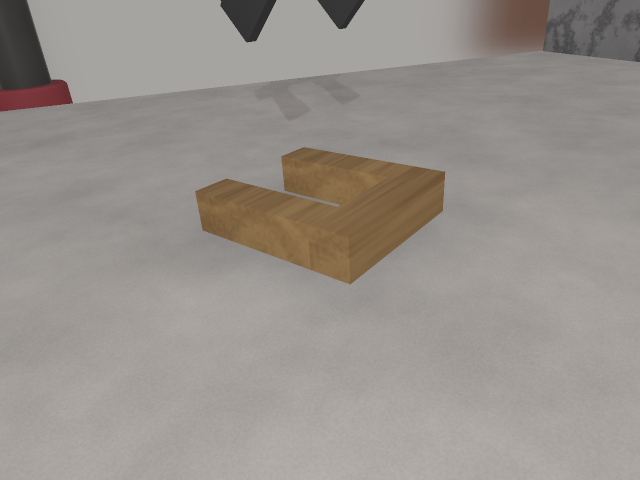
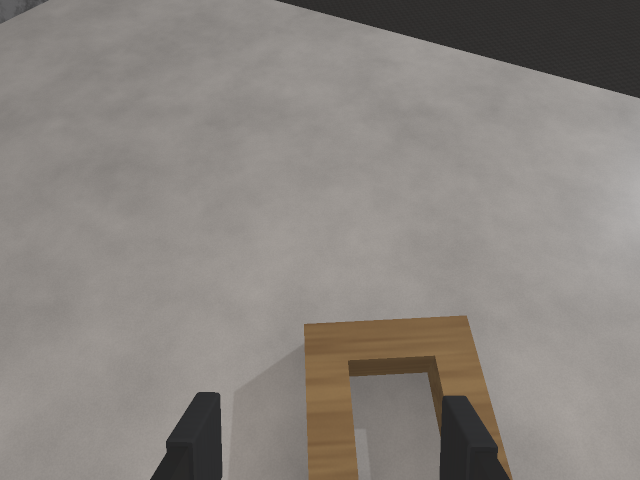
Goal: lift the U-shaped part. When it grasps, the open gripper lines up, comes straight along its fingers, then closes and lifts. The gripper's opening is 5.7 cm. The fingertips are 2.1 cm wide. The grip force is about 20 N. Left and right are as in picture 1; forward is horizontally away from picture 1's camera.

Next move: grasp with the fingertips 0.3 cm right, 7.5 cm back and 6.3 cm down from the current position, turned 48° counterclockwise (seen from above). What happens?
It slips out of the fingers as they lift.
